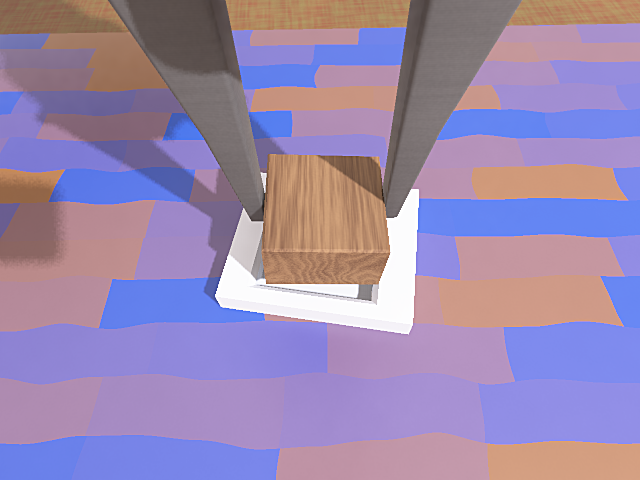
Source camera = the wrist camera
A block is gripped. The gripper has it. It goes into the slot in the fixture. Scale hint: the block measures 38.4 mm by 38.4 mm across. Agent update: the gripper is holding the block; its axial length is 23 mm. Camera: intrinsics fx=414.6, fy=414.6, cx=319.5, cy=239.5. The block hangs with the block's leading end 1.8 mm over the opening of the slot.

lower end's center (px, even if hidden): (321, 237)
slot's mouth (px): (321, 240)
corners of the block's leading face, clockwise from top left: (272, 196), (367, 198), (375, 283), (268, 282)
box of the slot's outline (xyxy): [253, 190, 381, 298]
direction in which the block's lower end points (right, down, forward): [-0.05, 0.52, 0.85]
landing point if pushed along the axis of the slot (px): (321, 240)
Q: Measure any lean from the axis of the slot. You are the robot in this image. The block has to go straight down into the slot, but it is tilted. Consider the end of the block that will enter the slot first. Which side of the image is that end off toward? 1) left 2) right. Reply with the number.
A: 1
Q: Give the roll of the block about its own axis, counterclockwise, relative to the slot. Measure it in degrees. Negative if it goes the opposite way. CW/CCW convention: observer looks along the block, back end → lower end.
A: 10.1
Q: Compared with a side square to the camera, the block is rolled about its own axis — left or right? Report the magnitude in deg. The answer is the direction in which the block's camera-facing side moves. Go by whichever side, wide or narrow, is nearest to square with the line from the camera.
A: right, 5.9 deg
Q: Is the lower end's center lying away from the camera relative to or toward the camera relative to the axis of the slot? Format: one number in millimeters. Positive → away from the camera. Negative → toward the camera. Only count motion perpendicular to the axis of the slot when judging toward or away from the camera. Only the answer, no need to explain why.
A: 0.1
